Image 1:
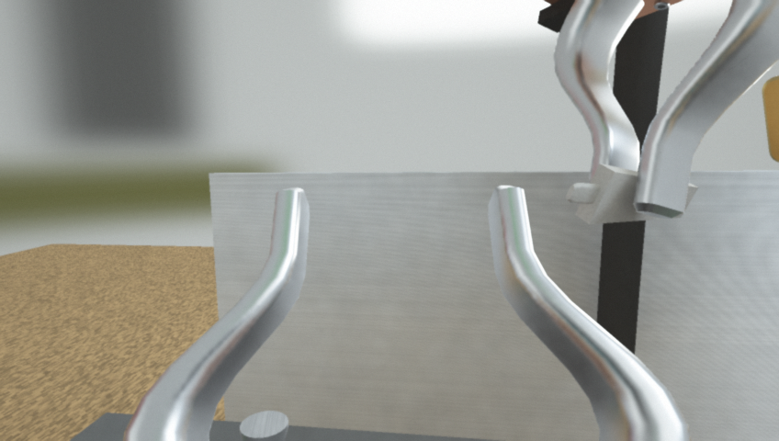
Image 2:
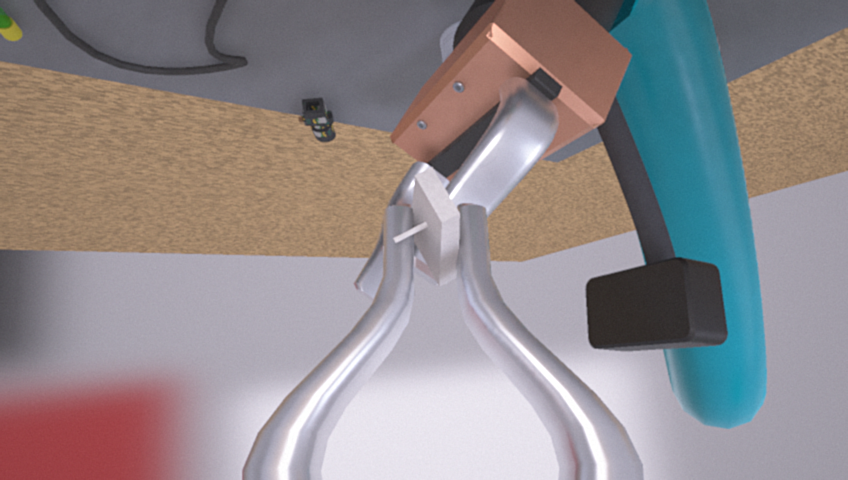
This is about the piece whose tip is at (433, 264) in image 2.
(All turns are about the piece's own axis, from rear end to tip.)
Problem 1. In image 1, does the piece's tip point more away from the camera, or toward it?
Toward

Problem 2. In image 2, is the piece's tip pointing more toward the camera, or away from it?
Away

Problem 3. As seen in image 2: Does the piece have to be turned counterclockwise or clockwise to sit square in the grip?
Clockwise

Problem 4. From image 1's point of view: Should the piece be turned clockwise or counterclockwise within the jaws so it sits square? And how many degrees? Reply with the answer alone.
27 degrees counterclockwise

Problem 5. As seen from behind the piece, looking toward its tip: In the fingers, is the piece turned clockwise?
No
